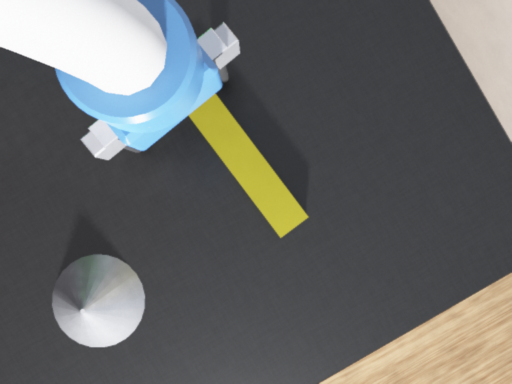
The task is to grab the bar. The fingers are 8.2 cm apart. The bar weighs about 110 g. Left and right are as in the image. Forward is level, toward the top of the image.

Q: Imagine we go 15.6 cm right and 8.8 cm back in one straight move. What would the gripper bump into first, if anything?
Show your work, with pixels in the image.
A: Path of the gripper's tip: (179, 110) to (361, 213)
Height above the table: 0.9 cm to 0.9 cm
After 11.4 cm, a finger hits the bar at (261, 212).
Answer: The bar
